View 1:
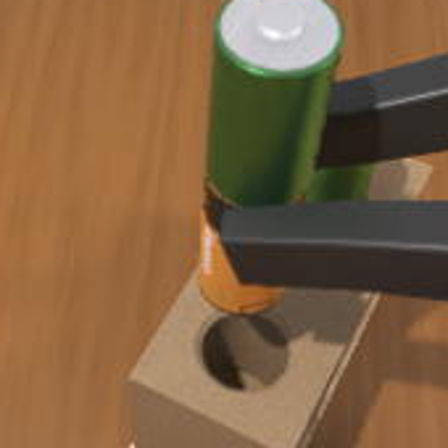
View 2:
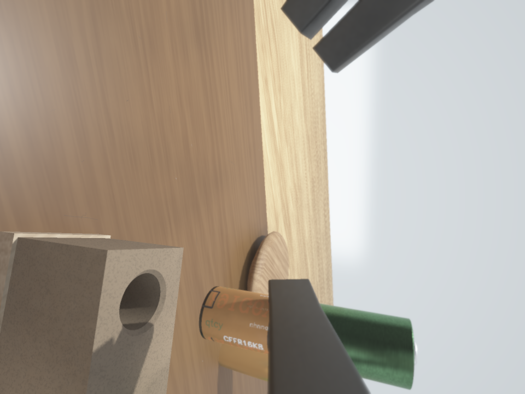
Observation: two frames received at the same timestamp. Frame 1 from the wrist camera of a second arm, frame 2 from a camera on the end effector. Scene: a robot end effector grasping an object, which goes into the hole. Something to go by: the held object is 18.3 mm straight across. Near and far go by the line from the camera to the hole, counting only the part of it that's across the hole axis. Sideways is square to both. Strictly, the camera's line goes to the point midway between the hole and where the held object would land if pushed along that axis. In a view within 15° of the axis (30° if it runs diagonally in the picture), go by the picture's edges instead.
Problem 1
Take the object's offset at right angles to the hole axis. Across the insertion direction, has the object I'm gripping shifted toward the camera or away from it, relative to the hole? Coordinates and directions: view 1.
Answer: It has shifted away from the camera.
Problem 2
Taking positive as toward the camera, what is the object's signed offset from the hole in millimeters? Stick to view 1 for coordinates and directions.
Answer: -0.8 mm
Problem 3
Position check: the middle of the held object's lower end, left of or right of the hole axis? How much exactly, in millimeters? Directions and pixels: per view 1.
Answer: 3.7 mm left
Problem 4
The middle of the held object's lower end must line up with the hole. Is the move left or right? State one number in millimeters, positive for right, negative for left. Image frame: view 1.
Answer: 3.7
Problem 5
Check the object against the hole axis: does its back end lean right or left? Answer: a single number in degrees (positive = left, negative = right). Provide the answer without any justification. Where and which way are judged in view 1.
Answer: 0
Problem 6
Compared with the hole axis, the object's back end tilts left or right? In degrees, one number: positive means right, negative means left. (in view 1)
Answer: 0
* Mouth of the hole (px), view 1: (246, 347)
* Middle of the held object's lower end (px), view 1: (241, 279)
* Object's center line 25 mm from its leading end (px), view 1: (252, 205)
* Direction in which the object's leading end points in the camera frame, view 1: [0.00, 0.48, 0.88]
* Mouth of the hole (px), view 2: (144, 301)
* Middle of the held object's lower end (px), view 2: (212, 311)
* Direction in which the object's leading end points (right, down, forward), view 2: [-0.93, -0.04, 0.36]
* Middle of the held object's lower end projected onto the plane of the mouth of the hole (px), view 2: (151, 299)
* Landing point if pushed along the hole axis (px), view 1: (231, 341)
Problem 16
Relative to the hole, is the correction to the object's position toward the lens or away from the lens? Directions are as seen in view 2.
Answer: Toward the lens
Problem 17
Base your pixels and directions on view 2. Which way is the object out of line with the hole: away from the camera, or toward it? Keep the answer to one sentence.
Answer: It is out of line away from the camera.
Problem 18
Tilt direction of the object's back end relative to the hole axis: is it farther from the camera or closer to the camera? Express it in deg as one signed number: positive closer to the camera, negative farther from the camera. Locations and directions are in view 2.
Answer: 0
